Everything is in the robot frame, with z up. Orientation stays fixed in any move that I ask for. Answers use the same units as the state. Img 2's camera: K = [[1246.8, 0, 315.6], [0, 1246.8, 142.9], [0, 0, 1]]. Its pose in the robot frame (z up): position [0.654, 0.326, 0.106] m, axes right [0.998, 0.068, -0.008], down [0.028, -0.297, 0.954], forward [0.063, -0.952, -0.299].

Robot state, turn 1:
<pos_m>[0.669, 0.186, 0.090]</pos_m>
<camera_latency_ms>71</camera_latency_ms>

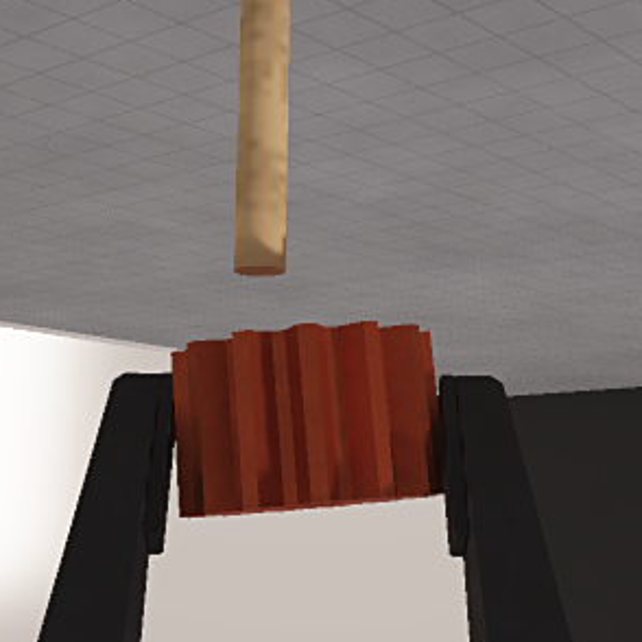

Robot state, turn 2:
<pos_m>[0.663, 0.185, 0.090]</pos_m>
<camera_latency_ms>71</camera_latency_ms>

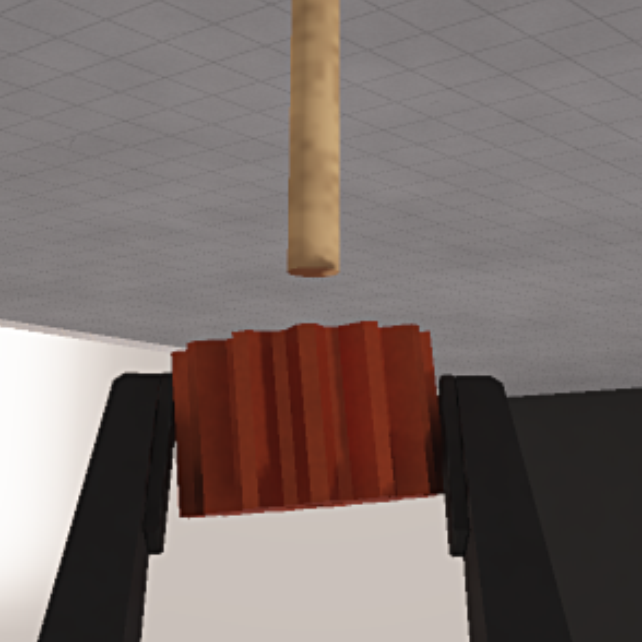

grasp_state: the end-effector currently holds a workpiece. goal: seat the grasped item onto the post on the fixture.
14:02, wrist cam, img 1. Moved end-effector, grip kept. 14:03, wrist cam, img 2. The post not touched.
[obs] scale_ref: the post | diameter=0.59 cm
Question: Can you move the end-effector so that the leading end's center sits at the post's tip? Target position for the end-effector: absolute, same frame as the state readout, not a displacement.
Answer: [0.664, 0.185, 0.082]
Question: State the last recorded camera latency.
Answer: 71 ms
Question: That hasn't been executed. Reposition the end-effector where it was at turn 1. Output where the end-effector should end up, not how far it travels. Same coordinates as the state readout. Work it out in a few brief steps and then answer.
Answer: Now at [0.663, 0.185, 0.090]
Move by [0.006, 0.001, 0.000]
x: 0.663 + 0.006 = 0.669
y: 0.185 + 0.001 = 0.186
z: 0.090 + 0.000 = 0.090
So: [0.669, 0.186, 0.090]
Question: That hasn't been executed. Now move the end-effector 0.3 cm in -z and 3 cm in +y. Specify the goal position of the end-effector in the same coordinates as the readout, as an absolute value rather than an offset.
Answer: [0.663, 0.215, 0.087]
